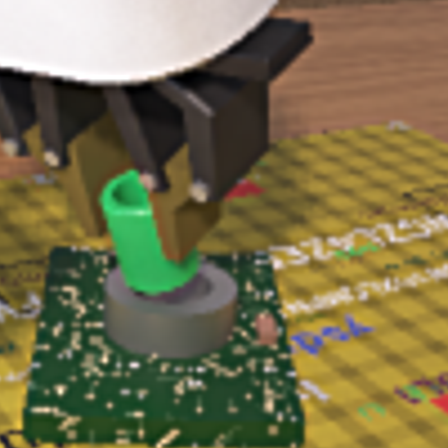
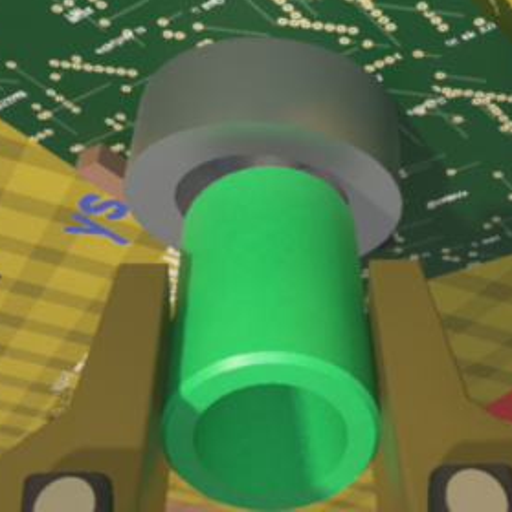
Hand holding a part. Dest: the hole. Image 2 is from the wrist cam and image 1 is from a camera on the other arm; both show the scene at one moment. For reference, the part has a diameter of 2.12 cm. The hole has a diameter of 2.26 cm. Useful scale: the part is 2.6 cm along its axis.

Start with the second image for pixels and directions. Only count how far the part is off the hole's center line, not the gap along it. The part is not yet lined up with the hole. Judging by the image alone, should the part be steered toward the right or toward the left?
Toward the left
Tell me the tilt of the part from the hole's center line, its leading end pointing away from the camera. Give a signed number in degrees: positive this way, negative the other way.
19
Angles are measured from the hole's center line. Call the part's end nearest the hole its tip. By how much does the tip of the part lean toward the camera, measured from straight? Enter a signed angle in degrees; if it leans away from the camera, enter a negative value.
-19°
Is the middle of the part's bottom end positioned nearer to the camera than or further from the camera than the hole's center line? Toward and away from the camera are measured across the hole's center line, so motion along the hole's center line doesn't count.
nearer
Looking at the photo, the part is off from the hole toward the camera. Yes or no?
Yes
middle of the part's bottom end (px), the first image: [161, 267]
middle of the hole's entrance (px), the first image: [171, 285]
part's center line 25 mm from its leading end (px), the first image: [141, 191]
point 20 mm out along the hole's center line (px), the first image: [174, 217]
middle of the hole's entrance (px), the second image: [261, 204]
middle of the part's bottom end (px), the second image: [269, 237]
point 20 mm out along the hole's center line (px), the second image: [248, 369]
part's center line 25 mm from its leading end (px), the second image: [270, 431]
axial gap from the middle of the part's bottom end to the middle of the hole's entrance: 5.9 mm
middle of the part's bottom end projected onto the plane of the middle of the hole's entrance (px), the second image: [272, 192]
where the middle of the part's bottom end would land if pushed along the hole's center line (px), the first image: [160, 287]
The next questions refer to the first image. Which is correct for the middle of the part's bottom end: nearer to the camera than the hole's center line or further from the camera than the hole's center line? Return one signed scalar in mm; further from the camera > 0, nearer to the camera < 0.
-1.5
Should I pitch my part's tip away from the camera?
No.
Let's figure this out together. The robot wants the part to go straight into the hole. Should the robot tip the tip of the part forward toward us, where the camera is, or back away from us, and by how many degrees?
Forward toward us, 13 degrees.
